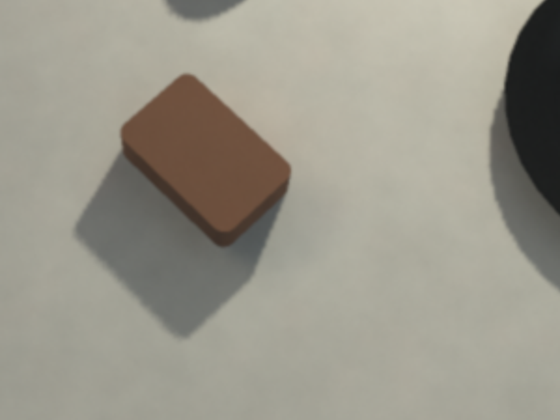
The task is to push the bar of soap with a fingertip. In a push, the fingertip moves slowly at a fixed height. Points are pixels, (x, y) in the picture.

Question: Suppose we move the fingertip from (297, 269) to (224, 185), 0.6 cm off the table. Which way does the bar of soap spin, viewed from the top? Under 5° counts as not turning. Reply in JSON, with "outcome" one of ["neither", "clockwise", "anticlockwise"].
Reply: {"outcome": "neither"}
